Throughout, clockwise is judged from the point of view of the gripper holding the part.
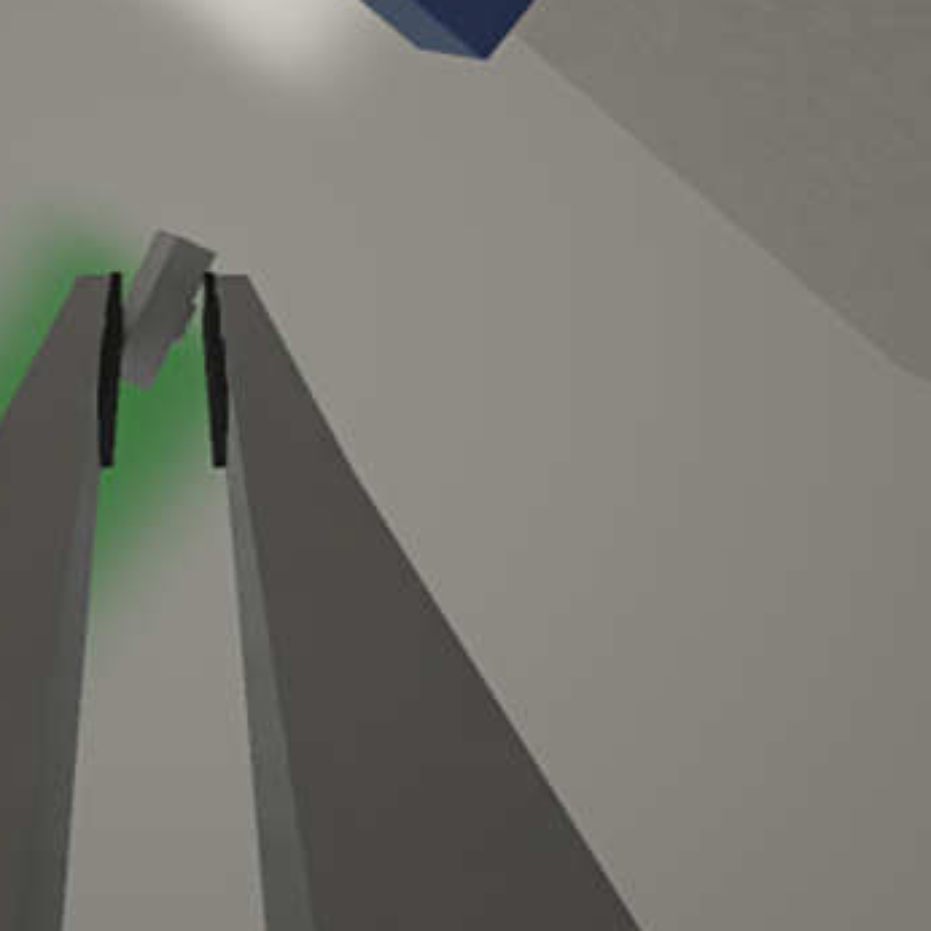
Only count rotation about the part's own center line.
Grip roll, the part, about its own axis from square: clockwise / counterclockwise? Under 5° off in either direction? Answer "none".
clockwise
